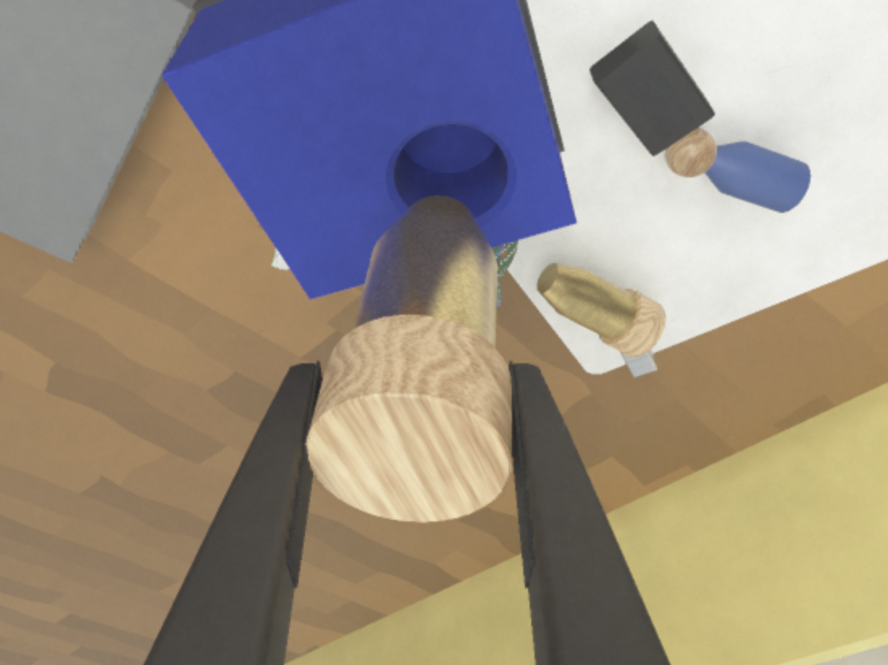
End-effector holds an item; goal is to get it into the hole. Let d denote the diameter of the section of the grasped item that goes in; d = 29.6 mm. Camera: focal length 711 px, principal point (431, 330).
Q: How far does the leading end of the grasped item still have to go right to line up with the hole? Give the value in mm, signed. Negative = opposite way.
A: 3
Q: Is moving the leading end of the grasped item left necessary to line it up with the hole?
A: no
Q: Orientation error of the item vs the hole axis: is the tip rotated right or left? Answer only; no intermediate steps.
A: right
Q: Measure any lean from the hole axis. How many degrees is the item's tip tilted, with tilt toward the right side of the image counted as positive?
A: 5°
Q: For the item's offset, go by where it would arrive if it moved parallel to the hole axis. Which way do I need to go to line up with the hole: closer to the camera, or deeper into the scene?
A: Closer to the camera.
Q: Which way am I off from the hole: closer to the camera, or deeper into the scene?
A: Deeper into the scene.
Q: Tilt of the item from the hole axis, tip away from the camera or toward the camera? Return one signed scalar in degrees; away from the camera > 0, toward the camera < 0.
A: 3
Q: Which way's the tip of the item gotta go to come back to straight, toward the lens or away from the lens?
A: Toward
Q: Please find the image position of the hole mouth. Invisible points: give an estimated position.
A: (451, 180)
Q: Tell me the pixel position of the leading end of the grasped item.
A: (439, 227)
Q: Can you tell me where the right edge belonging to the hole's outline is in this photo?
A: (508, 179)
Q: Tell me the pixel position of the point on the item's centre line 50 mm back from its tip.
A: (420, 368)
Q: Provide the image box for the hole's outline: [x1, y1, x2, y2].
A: [393, 128, 508, 227]
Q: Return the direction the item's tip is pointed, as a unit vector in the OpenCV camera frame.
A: [0.08, -0.67, 0.74]
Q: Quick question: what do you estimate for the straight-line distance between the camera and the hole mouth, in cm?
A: 18.8 cm
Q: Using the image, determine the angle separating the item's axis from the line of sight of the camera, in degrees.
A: 34°
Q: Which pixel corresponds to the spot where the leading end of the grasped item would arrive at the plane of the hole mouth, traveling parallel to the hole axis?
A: (439, 196)
